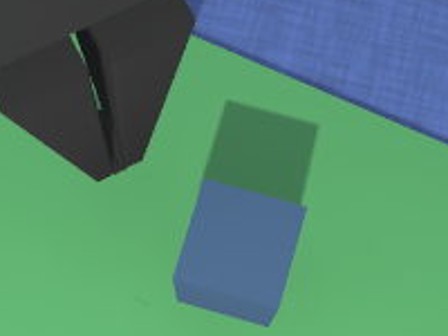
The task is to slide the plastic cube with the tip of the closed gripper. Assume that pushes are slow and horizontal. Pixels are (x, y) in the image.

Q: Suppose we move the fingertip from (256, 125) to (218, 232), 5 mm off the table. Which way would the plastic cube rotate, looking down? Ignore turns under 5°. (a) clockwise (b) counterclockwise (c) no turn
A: b
